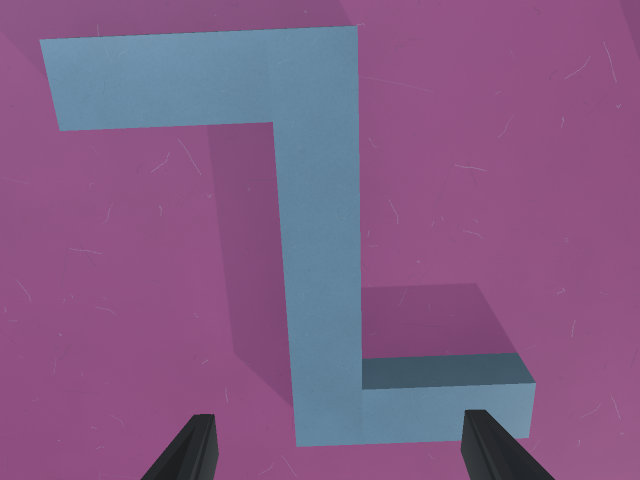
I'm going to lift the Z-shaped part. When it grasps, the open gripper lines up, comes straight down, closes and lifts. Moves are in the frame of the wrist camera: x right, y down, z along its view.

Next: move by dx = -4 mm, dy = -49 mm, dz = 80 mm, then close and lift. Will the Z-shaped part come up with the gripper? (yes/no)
yes
